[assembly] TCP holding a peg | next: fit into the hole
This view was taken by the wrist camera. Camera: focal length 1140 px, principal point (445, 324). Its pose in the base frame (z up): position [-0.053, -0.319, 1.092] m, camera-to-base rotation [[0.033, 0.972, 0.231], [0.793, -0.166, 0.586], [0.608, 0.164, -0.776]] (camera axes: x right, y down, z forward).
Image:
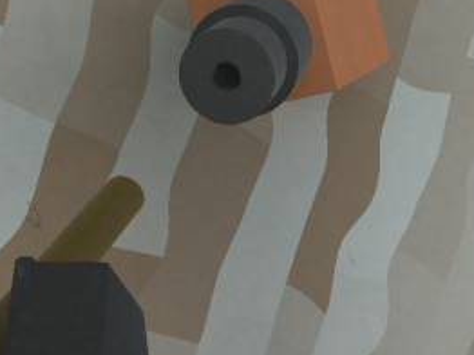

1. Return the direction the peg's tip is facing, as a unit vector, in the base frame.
[-0.27, 0.66, -0.70]
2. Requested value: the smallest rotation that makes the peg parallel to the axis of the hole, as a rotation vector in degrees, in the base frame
[-5, -6, -4]
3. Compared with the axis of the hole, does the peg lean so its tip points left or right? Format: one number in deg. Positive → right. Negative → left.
5
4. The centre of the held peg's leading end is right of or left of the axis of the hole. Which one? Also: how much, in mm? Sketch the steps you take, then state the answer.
Tip at (123, 195), hole at (226, 77)
Gap along the axis ≈ 71.3 mm
Pushed straight in, it lands at (235, 81)
Its miss has a component of 8.9 px right
Scale that way ≈ 6.1 px/mm
Offset = 8.9 / 6.1 = 1.5 mm
Answer: Right, 1.5 mm
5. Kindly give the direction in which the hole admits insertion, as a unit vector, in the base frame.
[-0.14, 0.60, -0.79]
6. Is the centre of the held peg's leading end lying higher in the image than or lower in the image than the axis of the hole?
Lower
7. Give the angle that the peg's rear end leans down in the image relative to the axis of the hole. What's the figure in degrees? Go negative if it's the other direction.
8
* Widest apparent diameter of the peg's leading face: 44 px
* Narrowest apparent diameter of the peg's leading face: 36 px
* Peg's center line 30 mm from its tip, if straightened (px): (29, 292)
